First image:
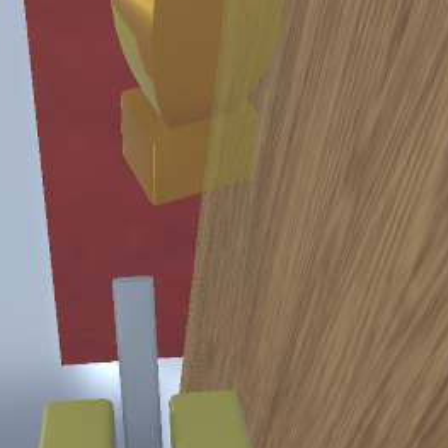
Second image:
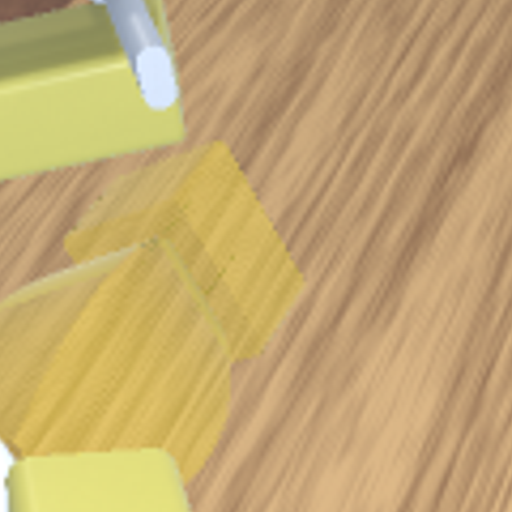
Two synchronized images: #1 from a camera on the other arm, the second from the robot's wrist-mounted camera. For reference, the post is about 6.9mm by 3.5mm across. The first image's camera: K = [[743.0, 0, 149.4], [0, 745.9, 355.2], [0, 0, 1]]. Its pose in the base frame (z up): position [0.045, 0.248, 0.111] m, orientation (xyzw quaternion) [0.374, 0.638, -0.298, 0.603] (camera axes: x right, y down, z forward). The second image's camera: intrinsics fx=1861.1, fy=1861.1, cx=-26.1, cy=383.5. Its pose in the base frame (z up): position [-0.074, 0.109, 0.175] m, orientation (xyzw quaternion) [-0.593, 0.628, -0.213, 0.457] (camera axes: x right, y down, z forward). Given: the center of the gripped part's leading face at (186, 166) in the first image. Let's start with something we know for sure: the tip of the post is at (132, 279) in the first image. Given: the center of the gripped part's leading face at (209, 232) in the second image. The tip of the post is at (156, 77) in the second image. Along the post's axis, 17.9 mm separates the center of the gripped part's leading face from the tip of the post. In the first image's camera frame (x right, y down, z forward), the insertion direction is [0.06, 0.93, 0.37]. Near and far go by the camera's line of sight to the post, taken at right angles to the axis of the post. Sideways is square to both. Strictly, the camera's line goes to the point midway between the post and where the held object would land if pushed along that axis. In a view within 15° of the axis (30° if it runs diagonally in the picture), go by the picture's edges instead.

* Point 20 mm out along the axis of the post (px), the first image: (124, 156)
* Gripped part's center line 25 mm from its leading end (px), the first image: (194, 17)
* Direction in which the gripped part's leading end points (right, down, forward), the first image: [0.00, 0.58, 0.82]
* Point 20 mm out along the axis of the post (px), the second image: (188, 150)
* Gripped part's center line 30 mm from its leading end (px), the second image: (75, 410)
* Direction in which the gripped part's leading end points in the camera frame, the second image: [0.47, -0.56, 0.69]
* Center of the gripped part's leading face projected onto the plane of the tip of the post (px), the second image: (179, 162)
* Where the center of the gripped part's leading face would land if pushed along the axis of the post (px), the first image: (190, 275)

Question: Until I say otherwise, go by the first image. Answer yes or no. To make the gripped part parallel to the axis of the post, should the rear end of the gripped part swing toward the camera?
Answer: No

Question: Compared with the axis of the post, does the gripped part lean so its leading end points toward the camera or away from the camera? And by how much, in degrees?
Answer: Away, 33°

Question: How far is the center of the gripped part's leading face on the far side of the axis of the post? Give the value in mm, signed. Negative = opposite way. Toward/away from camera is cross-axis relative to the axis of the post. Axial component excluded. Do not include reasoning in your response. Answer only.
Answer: +0.8

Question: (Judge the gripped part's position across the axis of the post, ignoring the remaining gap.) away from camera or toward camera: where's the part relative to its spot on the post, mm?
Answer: away from camera, 0.8 mm

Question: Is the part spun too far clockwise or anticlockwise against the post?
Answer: anticlockwise

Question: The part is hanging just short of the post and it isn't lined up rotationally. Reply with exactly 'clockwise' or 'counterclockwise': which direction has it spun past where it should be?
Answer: counterclockwise

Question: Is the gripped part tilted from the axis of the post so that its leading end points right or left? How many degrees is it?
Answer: Left, 3°
